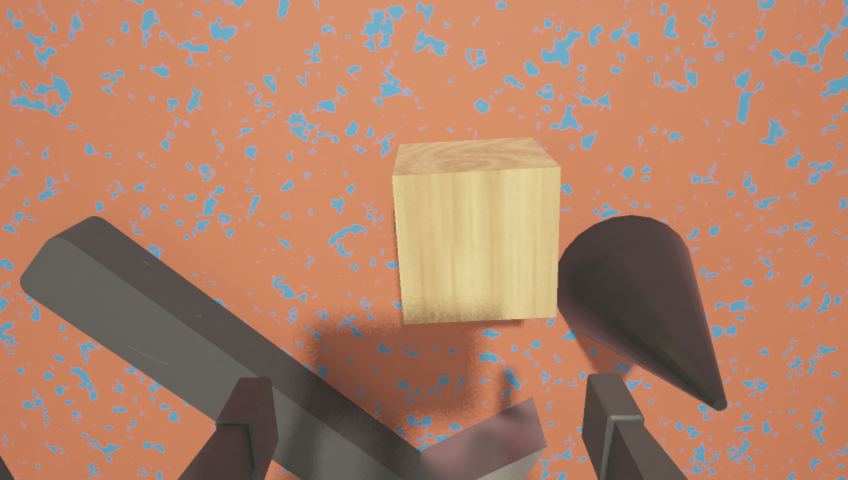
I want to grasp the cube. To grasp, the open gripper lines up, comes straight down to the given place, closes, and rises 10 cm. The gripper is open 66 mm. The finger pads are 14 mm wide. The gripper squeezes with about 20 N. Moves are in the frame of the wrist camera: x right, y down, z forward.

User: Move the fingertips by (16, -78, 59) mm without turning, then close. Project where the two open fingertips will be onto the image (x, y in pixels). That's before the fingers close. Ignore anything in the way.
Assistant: (375, 109) and (581, 105)

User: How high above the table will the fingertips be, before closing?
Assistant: 22 mm

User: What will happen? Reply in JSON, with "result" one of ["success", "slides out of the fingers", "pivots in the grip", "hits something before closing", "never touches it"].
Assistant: {"result": "never touches it"}

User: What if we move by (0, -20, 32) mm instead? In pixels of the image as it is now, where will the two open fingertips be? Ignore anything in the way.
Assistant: (307, 299) and (549, 295)

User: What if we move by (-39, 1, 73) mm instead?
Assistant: (217, 347) and (408, 345)

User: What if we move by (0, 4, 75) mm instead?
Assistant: (332, 355) and (521, 353)

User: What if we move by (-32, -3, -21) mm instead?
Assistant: (63, 429) and (437, 425)

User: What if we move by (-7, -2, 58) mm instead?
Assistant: (301, 348) and (509, 345)

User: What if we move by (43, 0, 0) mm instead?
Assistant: (477, 409) and (786, 406)
